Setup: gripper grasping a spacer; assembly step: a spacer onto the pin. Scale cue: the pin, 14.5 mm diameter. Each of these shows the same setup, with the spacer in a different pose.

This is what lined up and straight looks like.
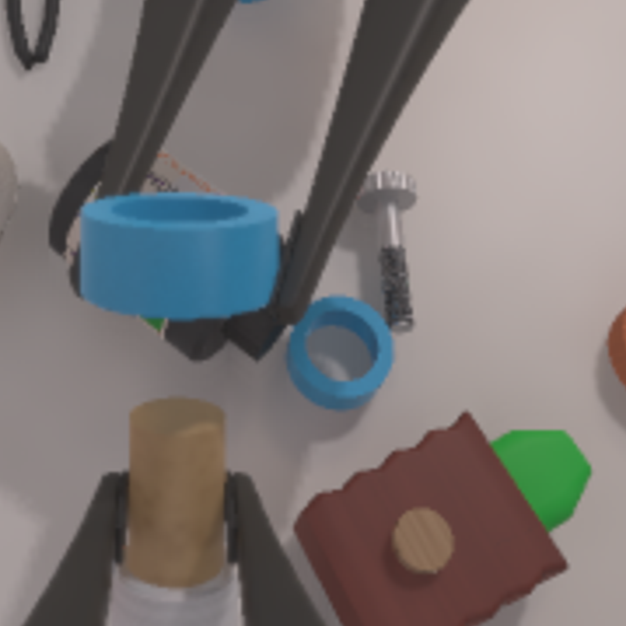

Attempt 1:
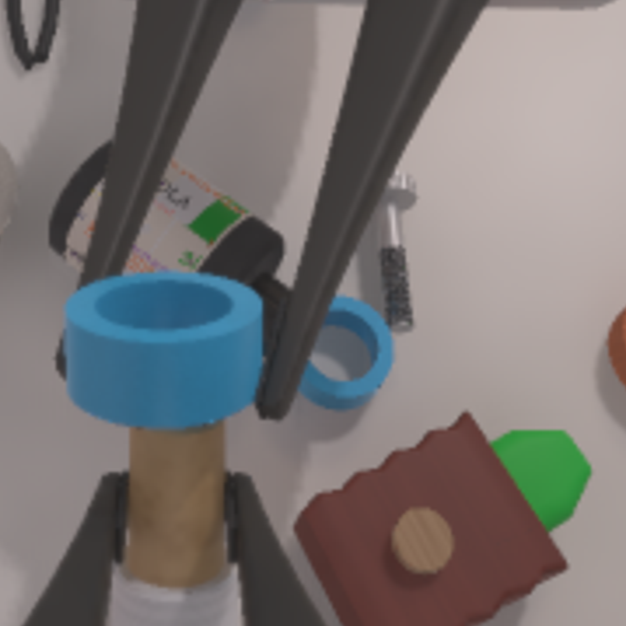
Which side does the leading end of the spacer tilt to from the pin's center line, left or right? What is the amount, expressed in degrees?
right, 0.8 degrees

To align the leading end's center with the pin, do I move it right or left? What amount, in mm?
right, 2.0 mm

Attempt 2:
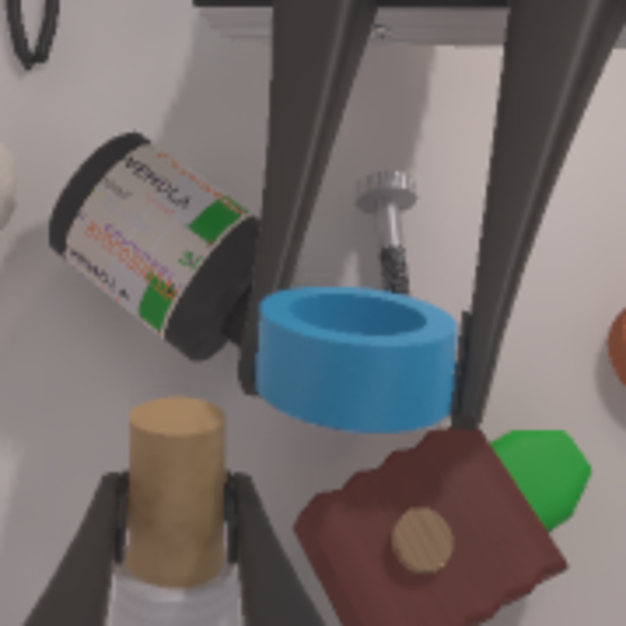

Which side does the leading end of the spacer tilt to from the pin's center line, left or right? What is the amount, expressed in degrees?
left, 2.2 degrees

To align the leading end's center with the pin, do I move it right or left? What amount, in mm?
left, 26.4 mm

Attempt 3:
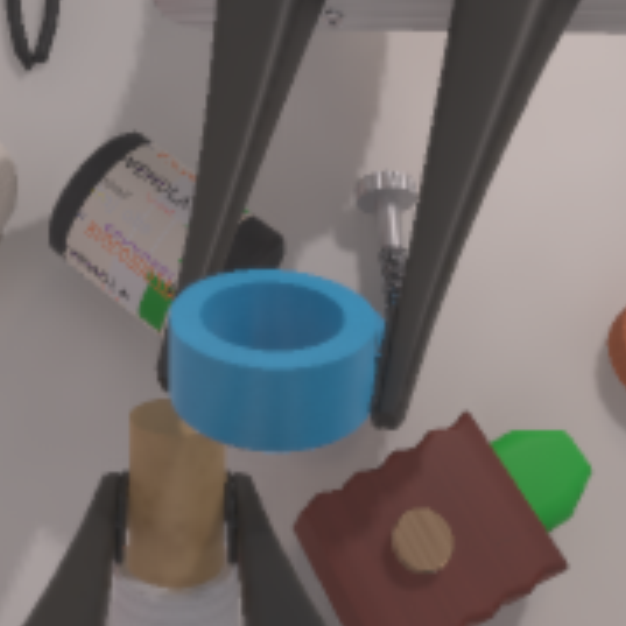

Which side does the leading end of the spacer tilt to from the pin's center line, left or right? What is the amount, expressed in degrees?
right, 0.4 degrees

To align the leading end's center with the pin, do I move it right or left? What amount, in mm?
left, 13.7 mm
